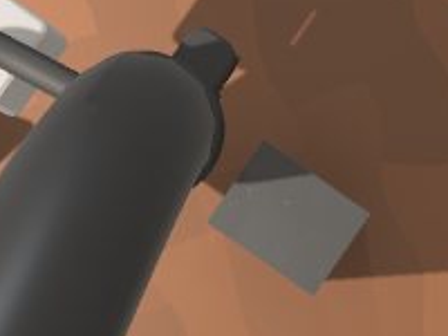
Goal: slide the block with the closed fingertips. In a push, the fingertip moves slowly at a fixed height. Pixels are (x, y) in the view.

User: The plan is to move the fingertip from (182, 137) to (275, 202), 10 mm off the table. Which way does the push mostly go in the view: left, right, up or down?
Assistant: right

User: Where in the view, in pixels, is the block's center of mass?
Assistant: (288, 214)

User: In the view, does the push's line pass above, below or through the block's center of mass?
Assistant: Through it

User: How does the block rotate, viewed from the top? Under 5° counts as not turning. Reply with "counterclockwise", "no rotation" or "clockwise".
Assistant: no rotation
